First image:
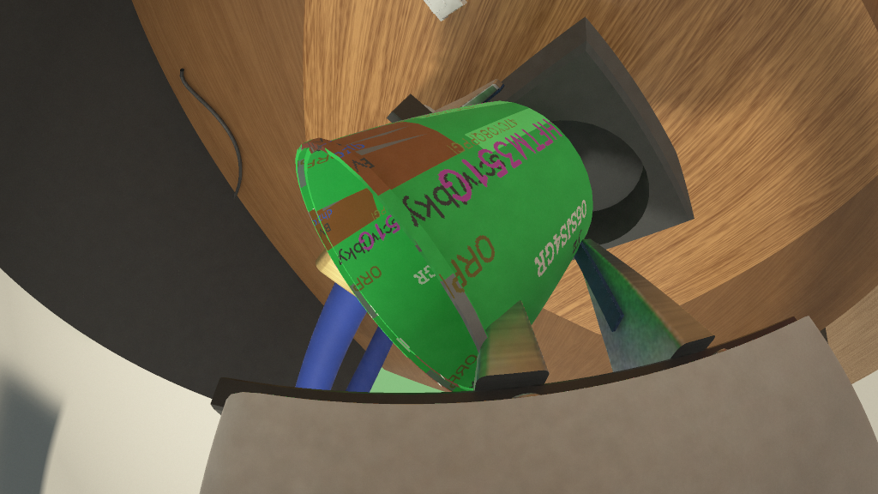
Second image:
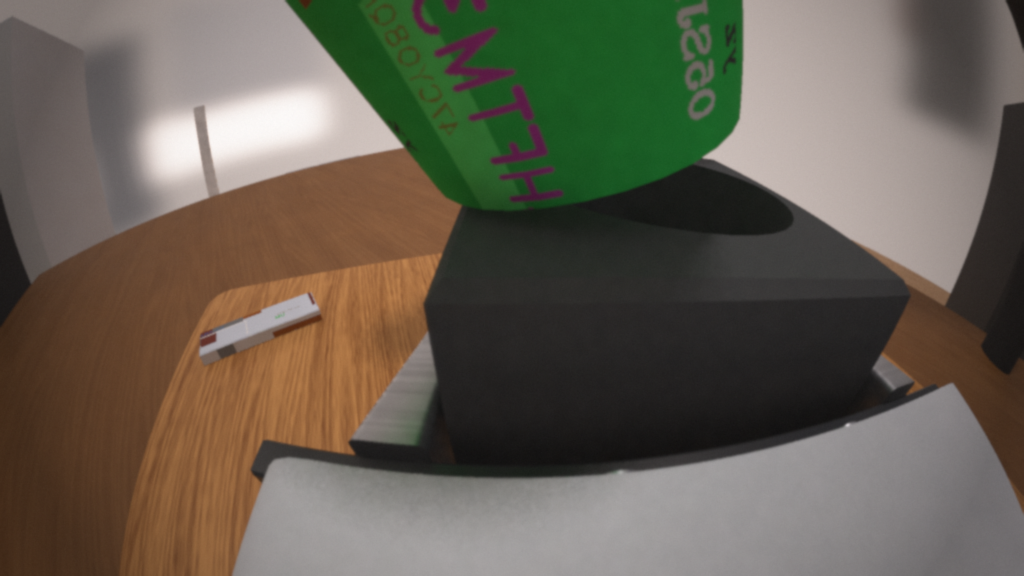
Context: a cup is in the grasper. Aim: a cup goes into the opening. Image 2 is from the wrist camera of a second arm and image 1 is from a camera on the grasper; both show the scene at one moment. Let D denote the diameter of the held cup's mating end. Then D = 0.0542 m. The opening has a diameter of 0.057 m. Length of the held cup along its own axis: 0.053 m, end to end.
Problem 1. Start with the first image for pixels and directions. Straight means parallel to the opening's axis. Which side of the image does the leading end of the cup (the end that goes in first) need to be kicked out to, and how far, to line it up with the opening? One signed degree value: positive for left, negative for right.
24°
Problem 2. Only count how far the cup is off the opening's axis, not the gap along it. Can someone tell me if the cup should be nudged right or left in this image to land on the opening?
It should be nudged right.
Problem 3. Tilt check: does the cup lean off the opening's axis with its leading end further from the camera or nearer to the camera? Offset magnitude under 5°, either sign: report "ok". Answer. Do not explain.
ok
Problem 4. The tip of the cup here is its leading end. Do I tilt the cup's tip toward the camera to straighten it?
Yes.
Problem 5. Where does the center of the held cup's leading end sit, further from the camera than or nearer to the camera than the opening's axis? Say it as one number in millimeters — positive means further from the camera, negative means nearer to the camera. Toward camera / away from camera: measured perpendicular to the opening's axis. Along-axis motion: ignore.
-7.7
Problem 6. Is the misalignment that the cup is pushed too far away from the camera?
No
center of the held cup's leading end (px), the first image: [513, 185]
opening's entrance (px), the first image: [570, 193]
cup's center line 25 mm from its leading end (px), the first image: [458, 225]
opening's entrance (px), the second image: [661, 180]
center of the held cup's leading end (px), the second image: [578, 114]
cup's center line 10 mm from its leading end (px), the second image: [560, 61]
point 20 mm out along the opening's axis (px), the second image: [670, 84]
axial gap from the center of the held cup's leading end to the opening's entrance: 12.8 mm
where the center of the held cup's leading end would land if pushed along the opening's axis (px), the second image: [575, 184]
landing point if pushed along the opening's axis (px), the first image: [521, 162]
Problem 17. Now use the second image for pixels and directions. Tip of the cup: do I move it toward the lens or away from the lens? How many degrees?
Toward the lens, 19°
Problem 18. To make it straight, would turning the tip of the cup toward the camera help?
Yes
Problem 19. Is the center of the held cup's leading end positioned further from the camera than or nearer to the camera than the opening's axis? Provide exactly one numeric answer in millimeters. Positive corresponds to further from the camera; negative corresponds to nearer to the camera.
-11.9
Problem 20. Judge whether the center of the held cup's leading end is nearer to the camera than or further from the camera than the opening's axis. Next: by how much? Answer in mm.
nearer, 11.9 mm
